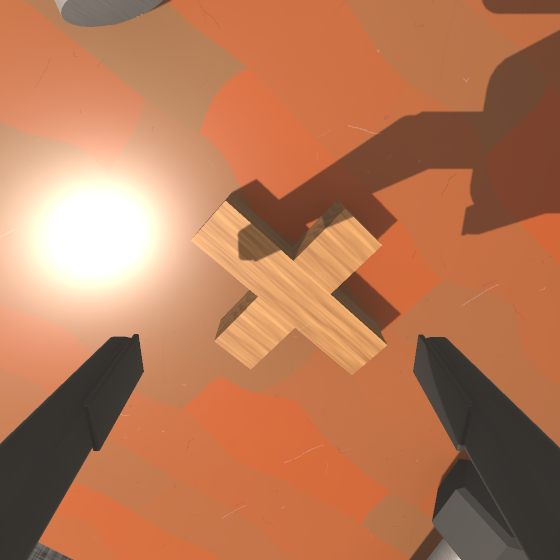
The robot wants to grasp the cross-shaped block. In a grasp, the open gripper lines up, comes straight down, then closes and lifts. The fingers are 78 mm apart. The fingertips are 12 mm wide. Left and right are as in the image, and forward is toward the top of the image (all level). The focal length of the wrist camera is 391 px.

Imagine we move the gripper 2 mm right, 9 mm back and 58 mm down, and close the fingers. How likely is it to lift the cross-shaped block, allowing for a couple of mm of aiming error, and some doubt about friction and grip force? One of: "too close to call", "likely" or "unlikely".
too close to call

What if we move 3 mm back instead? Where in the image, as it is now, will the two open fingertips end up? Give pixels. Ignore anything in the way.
(143, 363) and (413, 363)

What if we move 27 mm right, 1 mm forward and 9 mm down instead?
(239, 334) and (495, 334)

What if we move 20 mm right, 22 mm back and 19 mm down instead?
(224, 377) and (447, 377)

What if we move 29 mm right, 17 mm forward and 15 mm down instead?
(247, 277) and (502, 278)
